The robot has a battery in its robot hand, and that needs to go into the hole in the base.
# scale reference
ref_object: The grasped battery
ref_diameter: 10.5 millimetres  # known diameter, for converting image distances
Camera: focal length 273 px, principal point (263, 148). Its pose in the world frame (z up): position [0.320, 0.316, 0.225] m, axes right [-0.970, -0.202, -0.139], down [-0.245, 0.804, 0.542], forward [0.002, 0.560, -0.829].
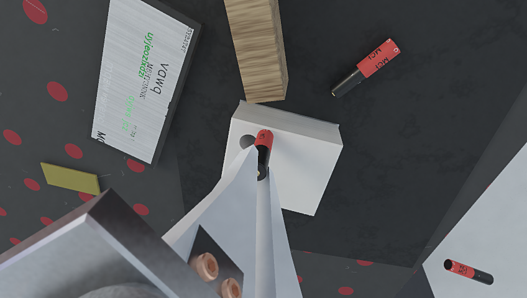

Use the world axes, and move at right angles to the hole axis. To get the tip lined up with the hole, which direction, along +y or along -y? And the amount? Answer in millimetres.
9 mm +y
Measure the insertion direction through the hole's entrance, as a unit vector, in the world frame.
[0.00, 0.08, -1.00]
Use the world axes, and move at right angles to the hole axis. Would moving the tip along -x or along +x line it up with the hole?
+x
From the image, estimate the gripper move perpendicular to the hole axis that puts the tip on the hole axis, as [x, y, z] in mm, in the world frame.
[9.6, 8.7, 0.7]
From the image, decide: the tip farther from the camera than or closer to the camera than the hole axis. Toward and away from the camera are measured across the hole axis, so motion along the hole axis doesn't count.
closer
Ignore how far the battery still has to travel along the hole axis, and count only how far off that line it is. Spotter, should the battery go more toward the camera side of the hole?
No
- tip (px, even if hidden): (265, 136)
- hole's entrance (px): (248, 143)
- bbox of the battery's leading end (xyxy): [257, 129, 273, 143]
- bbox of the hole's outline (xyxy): [239, 134, 258, 151]
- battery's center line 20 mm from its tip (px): (261, 150)
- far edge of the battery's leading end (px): (263, 143)
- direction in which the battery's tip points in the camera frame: [0.11, -0.43, 0.89]
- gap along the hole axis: 2 mm
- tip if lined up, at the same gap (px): (248, 144)
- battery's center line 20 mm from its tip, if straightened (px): (261, 152)
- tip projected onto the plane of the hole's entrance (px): (265, 135)
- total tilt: 3 degrees
